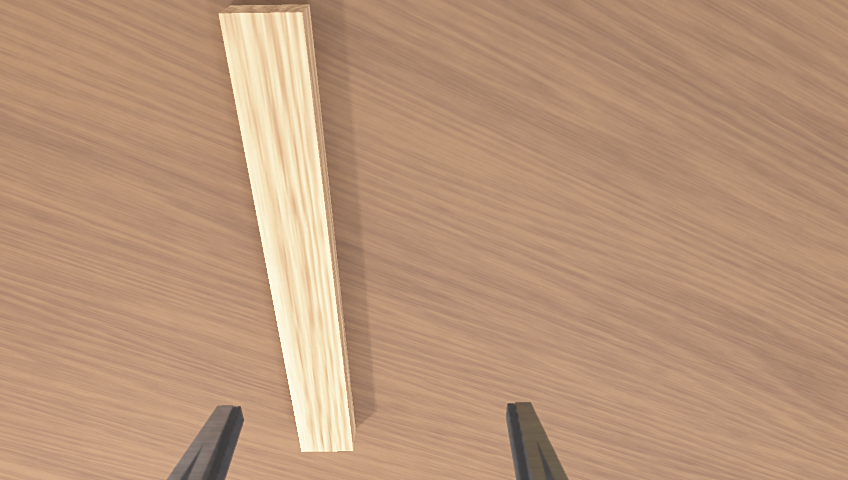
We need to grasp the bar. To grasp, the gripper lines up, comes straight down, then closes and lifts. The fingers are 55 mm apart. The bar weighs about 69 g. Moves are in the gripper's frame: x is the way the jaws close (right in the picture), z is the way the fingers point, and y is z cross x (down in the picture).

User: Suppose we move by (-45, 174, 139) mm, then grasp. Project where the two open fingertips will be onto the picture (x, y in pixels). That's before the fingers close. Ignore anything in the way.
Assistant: (280, 432) and (375, 431)

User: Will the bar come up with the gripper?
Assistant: Yes.

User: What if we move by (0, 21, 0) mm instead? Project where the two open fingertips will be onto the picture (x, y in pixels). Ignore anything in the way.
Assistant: (259, 476) and (499, 473)

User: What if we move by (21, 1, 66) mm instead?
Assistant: (366, 244) and (544, 242)

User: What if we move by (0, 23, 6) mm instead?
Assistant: (266, 458) and (496, 455)

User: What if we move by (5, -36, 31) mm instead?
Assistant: (274, 188) and (522, 186)

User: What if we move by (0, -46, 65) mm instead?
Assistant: (277, 96) and (485, 94)
